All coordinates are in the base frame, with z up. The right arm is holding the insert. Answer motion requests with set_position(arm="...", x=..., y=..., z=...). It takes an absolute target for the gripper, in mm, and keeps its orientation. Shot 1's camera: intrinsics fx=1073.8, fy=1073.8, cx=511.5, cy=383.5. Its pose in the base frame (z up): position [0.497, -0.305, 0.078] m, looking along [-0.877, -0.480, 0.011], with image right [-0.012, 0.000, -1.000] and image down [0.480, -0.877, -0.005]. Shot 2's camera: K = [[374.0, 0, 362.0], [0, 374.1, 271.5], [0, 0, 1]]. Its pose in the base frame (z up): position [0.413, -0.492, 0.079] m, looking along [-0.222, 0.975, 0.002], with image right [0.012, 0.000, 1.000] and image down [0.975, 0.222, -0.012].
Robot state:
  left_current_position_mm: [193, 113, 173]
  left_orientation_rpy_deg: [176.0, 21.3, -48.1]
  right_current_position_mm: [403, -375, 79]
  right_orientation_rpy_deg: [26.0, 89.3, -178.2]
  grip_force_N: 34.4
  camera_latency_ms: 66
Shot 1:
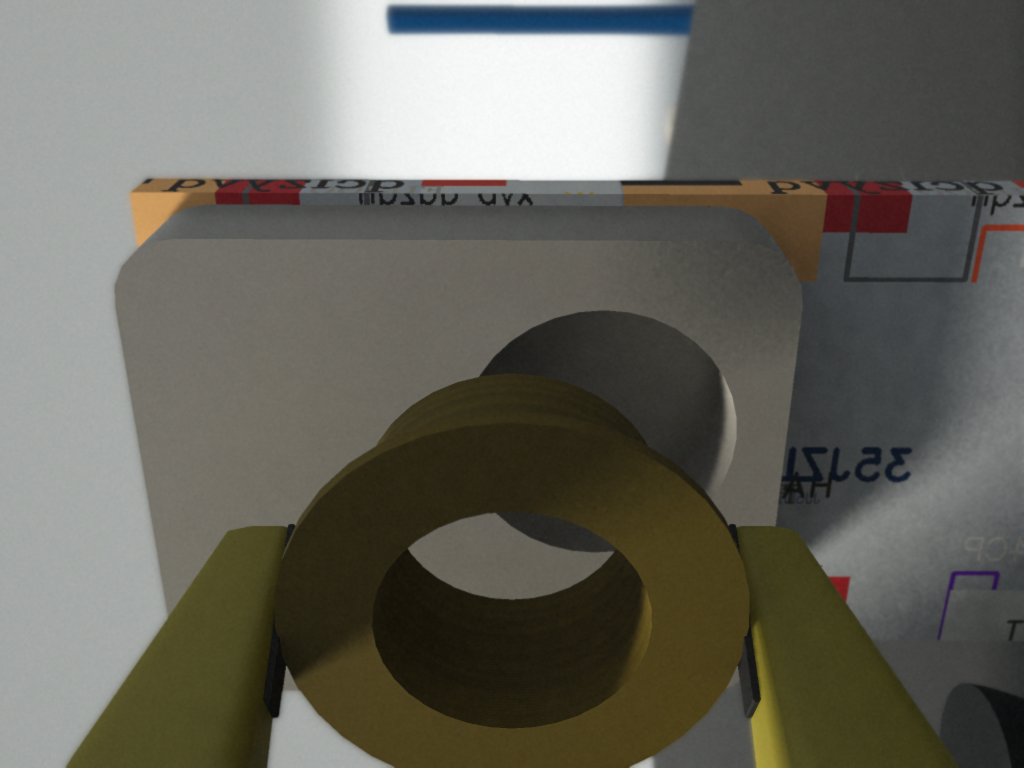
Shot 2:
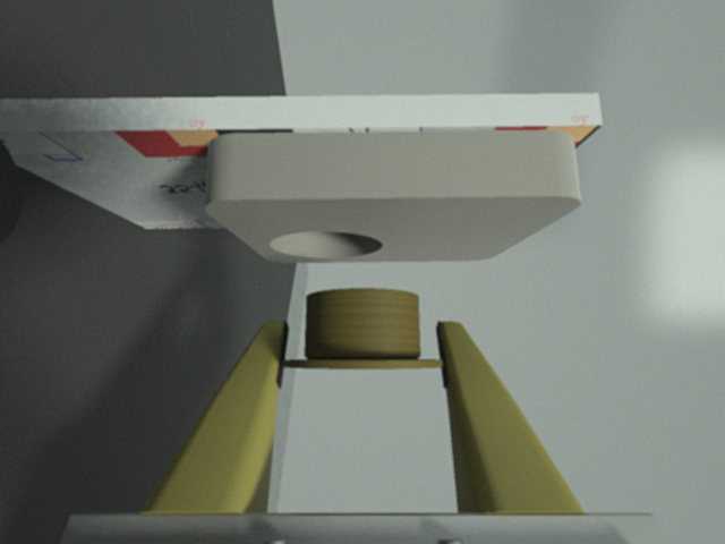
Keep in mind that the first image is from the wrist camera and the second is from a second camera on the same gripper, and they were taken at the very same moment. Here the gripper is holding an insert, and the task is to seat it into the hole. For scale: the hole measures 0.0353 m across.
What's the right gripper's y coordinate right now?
-375 mm

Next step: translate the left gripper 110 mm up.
set_position(arm="left", x=193, y=113, z=283)

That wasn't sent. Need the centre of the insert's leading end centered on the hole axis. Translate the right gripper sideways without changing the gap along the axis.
set_position(arm="right", x=403, y=-375, z=68)
